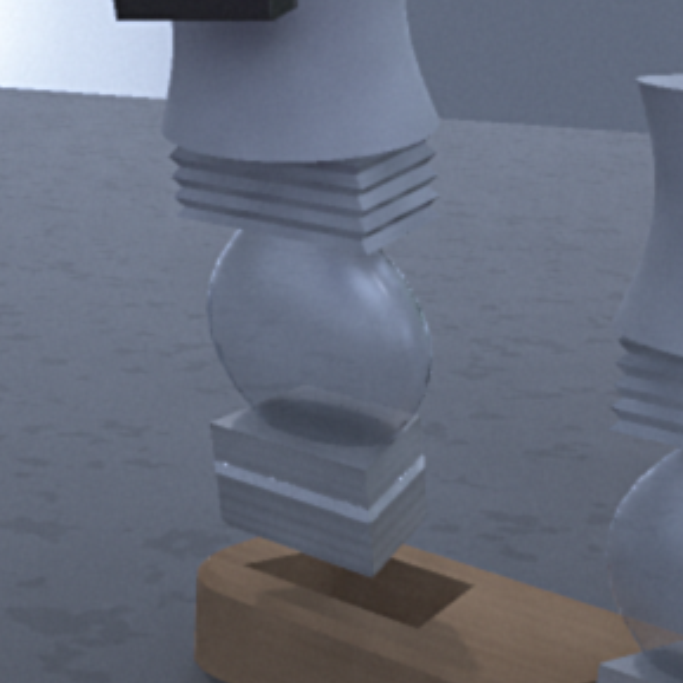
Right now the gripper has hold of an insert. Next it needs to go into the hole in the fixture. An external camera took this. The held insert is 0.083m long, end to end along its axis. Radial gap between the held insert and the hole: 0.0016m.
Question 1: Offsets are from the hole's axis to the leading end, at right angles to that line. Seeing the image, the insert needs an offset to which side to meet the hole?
The right
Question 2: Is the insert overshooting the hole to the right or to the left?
left
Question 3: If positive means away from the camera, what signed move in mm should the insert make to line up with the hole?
+6.1 mm
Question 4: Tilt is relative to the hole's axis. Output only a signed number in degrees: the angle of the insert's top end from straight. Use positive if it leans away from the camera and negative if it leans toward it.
-10
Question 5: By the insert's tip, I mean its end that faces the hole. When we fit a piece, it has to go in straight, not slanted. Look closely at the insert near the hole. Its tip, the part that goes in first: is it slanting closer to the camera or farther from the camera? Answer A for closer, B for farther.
B
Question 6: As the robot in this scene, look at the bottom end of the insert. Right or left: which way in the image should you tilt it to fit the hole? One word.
left
